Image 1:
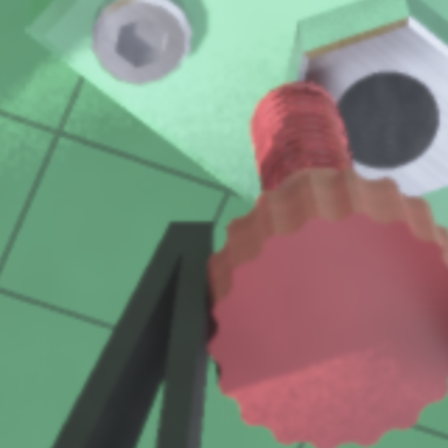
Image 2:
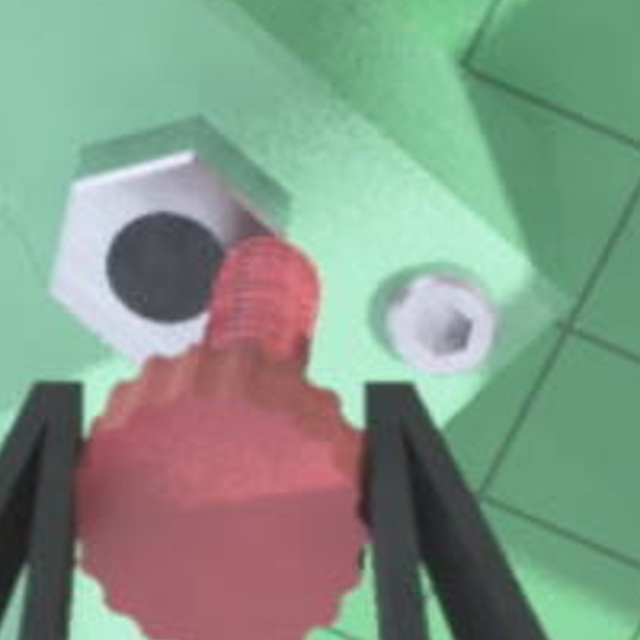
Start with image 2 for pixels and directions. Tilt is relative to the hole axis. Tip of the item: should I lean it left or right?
Left.

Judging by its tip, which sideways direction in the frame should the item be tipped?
Left

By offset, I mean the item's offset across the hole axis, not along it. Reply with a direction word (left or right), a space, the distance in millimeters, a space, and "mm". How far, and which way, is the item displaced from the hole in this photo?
right 6 mm

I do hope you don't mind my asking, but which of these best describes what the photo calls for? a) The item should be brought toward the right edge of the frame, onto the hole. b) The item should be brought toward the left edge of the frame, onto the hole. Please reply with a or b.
b

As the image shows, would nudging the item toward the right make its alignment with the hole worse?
Yes
